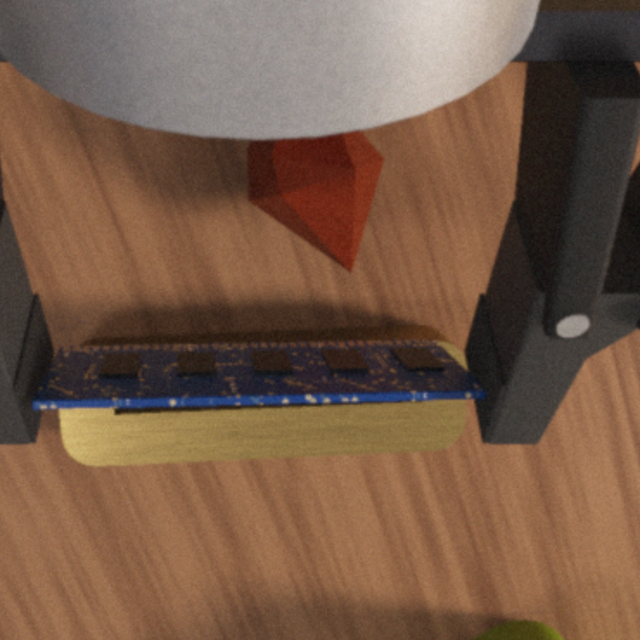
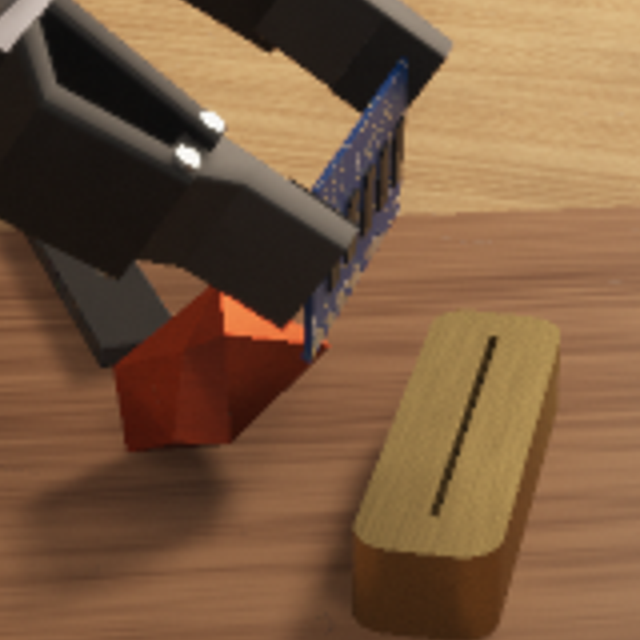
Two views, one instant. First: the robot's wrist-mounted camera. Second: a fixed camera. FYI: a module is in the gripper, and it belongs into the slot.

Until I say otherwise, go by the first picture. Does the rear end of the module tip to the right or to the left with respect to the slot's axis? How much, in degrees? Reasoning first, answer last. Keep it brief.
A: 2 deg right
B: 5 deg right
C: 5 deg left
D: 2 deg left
Leading end at [250, 346]
30 mm back along its center line: [262, 391]
If it were straight, that would be at [255, 387]
The difference has a component of 7.1 px to the right
At about 5.73 px/mm, that's 7.1 / 5.73 = 1.2 mm
Its rear end leans asin(1.2 / 30) = 2° that way, so its leading end points to the left
Final answer: A
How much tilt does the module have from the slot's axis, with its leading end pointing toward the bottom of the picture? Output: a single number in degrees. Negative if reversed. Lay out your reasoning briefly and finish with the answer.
Leading end at [250, 346]
30 mm back along its center line: [262, 391]
If it were straight, that would be at [255, 387]
The difference has a component of 3.9 px toward the bottom of the picture
At about 5.5 px/mm, that's 3.9 / 5.5 = 0.7 mm
Its rear end leans asin(0.7 / 30) = 1° that way, so its leading end points toward the top of the picture
Final answer: -1
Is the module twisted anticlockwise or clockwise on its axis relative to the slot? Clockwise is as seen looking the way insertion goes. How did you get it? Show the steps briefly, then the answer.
Across its leading end, its midline runs from [69, 349] to [425, 343]
Matched to the slot, that would run from [69, 355] to [426, 337]
So it's rolled about 2° clockwise
Final answer: Clockwise
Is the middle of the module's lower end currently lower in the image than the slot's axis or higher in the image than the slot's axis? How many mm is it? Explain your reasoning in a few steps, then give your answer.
Leading end at [250, 346], slot at [269, 404]
Gap along the axis ≈ 31.9 mm
Pushed straight in, it lands at [246, 315]
Its miss has a component of 89.8 px toward the top of the picture
Scale that way ≈ 3.93 px/mm
Offset = 89.8 / 3.93 = 22.8 mm
Final answer: 22.8 mm higher
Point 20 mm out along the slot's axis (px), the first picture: [273, 431]
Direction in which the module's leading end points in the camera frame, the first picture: [-0.08, -0.33, 0.94]
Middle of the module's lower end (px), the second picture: [354, 281]
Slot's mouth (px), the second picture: [466, 420]
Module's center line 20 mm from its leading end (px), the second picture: [358, 189]
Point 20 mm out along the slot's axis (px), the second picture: [469, 334]
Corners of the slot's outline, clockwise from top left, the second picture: [489, 338], [497, 339], [439, 513], [430, 512]
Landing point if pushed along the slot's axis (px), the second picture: [352, 420]
